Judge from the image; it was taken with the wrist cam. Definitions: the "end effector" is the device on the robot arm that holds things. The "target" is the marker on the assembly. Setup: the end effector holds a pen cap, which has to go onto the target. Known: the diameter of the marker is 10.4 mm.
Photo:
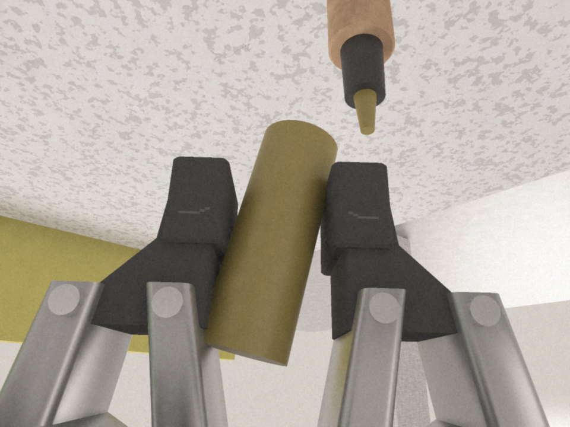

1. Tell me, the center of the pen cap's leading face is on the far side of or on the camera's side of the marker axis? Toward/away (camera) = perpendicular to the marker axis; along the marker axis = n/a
Camera's side
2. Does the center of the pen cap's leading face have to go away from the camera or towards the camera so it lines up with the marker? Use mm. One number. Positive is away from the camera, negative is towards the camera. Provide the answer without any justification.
4.2
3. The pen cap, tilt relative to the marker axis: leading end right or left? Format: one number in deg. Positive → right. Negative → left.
13
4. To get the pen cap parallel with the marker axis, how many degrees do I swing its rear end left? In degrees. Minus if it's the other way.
-13
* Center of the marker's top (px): (367, 130)
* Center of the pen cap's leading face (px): (301, 143)
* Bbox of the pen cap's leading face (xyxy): [265, 118, 337, 163]
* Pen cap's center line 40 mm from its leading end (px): (247, 332)
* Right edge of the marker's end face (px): (374, 130)
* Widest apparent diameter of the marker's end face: 14 px
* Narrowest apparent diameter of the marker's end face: 8 px
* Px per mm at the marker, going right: 4.6
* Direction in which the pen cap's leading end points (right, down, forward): [0.25, -0.89, 0.39]
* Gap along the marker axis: 5.1 mm
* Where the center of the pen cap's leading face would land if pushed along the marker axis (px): (301, 123)
